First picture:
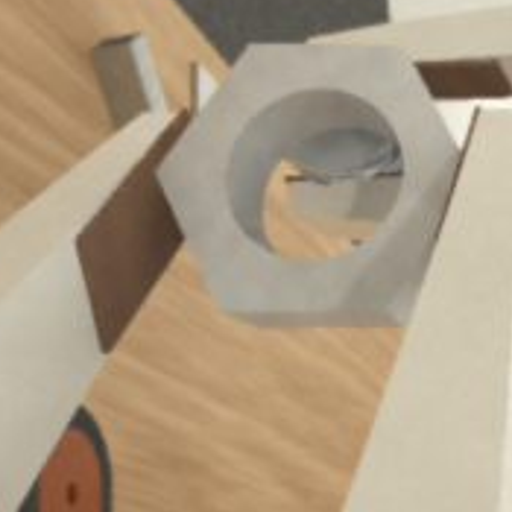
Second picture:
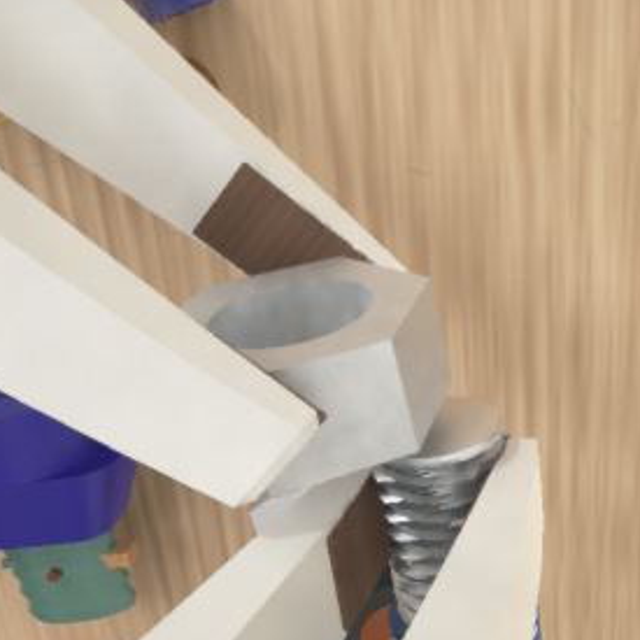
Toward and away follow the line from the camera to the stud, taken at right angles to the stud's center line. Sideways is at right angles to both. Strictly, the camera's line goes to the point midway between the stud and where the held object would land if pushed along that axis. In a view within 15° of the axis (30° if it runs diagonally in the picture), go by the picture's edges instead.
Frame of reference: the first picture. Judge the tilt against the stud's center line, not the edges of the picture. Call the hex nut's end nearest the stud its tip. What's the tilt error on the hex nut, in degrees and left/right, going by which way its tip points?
3.6° left

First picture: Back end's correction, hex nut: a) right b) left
b

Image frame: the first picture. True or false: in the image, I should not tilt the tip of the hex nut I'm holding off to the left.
True

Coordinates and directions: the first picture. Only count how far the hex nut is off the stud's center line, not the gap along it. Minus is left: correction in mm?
-3.5 mm

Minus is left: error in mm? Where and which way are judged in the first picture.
3.5 mm

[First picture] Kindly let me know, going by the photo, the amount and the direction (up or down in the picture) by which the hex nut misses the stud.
Down, 17.4 mm

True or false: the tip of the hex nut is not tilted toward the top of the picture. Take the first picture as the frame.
False

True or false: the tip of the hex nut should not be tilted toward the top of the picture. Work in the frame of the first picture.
True

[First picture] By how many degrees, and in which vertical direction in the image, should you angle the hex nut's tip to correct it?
2.4° down
